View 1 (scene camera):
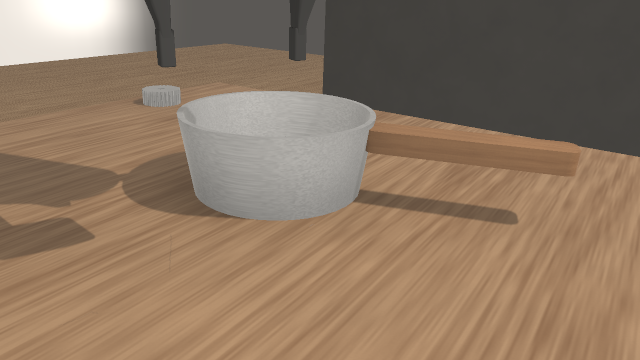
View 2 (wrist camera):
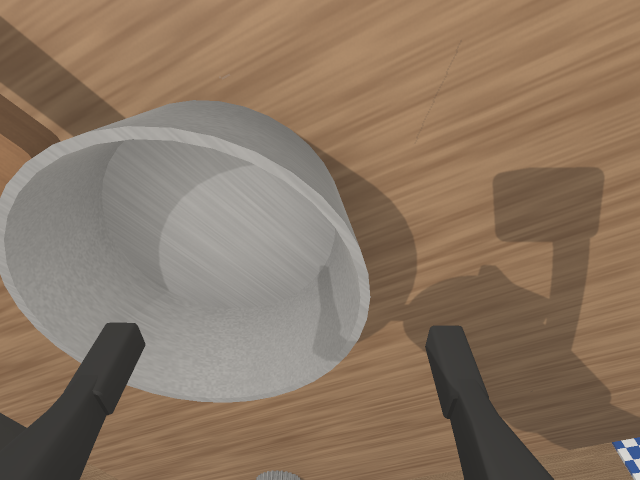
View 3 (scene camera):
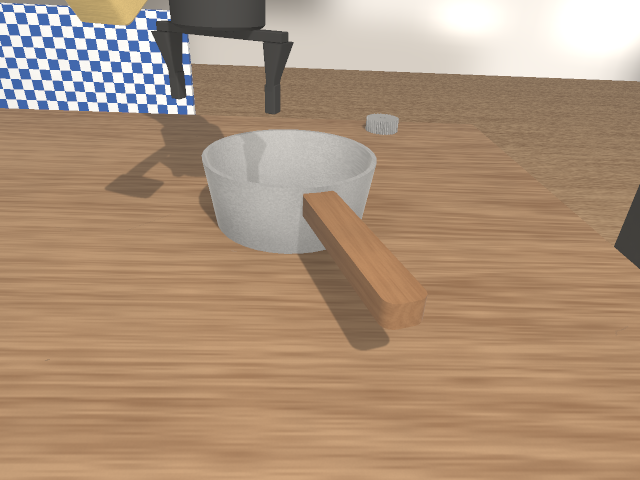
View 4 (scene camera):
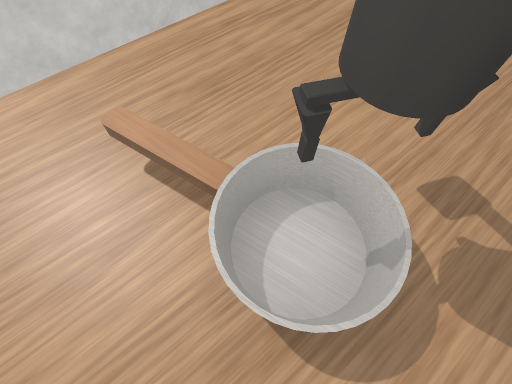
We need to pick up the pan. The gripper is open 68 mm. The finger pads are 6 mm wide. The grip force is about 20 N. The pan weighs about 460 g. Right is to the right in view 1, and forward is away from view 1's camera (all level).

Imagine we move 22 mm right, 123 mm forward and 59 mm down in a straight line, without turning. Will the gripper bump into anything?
Yes.
